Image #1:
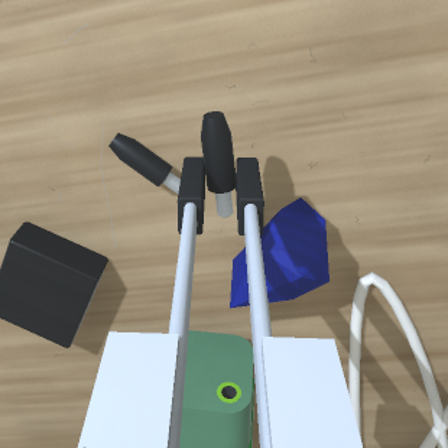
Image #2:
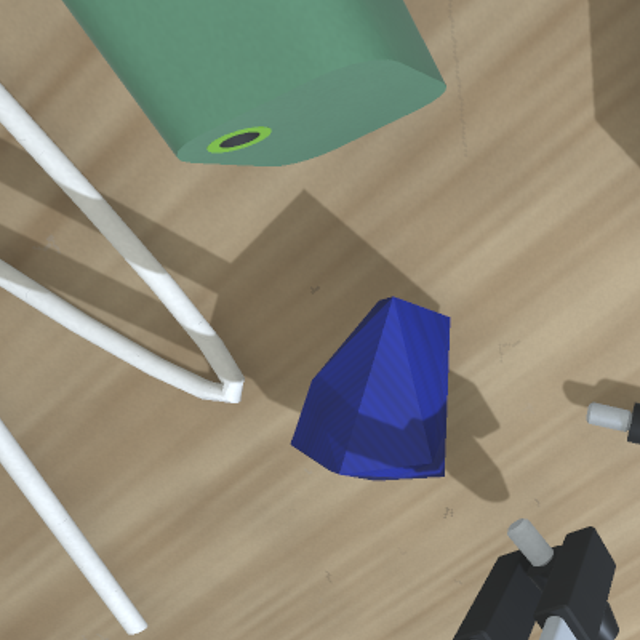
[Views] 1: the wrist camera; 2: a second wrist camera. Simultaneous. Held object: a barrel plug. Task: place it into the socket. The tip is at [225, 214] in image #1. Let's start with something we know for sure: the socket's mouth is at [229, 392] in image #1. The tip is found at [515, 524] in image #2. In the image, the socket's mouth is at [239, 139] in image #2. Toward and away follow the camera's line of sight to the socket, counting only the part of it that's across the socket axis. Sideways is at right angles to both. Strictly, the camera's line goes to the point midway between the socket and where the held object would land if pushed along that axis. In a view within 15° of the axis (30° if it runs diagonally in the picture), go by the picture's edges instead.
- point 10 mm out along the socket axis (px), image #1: [229, 371]
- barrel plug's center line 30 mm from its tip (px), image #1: [215, 134]
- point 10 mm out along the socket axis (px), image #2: [286, 208]
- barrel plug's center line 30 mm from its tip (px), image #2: [592, 617]
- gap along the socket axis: 76.5 mm
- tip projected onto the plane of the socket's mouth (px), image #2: [258, 135]
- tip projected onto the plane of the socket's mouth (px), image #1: [224, 387]
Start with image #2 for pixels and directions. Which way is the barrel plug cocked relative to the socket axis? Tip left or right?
left
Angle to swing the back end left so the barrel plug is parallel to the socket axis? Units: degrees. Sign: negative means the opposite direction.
6
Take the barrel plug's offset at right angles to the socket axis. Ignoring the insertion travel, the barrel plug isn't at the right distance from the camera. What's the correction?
Bring it closer to the camera.
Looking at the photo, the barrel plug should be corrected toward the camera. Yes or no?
Yes
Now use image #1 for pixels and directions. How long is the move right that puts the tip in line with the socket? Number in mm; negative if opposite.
1.8
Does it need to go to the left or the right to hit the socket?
right
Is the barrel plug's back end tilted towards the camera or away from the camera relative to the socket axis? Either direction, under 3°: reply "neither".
neither
